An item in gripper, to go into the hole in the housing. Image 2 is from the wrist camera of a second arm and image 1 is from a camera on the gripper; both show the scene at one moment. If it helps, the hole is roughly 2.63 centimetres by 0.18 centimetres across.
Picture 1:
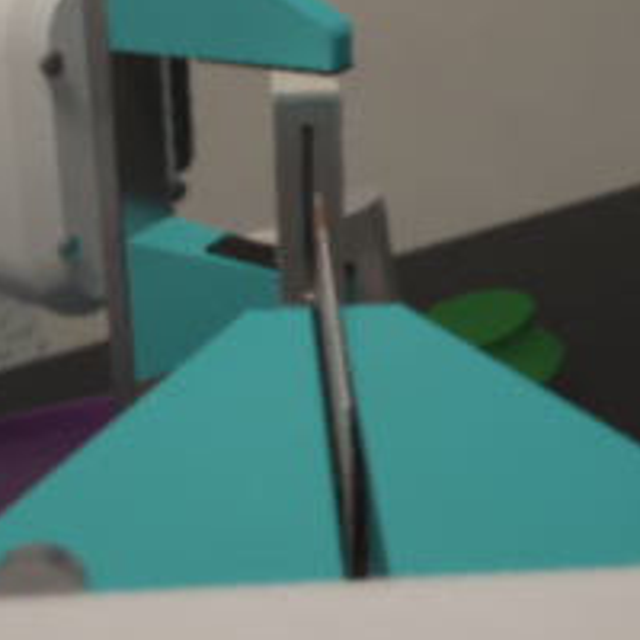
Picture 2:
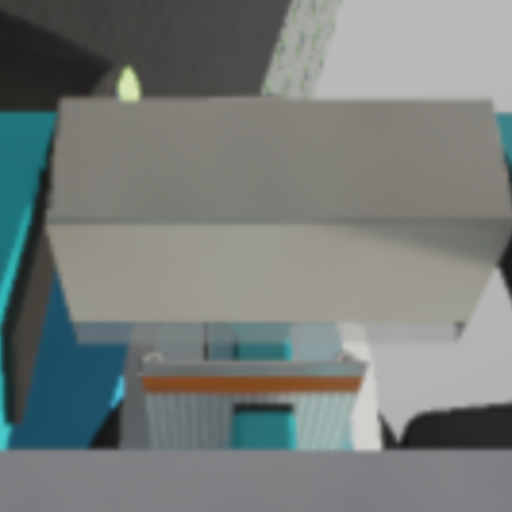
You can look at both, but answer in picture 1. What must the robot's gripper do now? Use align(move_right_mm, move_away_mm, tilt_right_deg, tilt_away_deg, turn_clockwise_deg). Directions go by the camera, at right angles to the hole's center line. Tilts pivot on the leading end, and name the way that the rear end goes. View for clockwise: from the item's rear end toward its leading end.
align(0.0, -0.4, 0, 0, 0)
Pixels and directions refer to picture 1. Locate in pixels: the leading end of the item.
[319, 290]
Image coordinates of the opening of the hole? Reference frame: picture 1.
[309, 213]
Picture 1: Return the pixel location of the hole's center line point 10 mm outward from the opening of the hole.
[313, 242]
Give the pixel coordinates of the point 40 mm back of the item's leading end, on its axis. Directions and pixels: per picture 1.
[347, 540]
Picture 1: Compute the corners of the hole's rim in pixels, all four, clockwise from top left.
[301, 127], [314, 127], [317, 294], [305, 295]
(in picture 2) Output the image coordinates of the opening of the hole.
[265, 285]
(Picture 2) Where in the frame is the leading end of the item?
[254, 362]
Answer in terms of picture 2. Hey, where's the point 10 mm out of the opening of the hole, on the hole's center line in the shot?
[262, 322]
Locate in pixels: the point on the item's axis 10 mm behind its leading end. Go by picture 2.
[252, 390]
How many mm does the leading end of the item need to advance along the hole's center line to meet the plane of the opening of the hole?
22.8 mm
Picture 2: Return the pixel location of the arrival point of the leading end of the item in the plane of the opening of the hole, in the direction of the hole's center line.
[261, 285]
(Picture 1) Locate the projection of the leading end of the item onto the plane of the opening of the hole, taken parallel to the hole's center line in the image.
[309, 215]
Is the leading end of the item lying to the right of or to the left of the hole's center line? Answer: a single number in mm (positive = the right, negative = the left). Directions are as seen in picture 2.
-0.4
